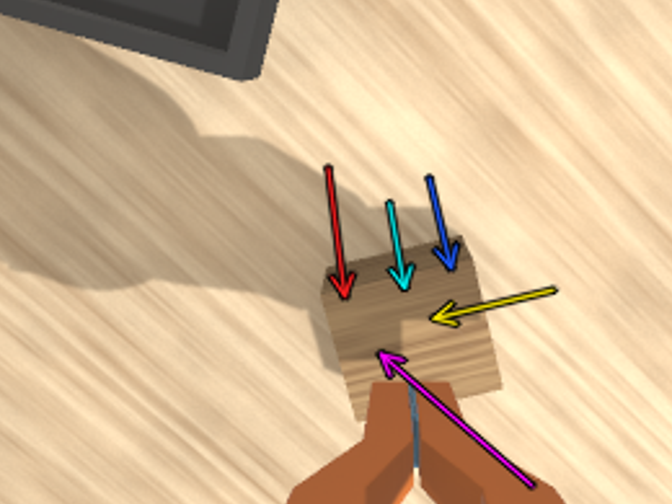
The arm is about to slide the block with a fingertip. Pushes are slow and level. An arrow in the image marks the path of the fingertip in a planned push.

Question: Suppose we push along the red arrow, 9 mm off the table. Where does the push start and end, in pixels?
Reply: From (328, 168) to (344, 296)

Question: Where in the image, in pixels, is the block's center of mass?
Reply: (410, 325)

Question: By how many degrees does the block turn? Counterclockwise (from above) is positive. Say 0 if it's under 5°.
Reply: 18
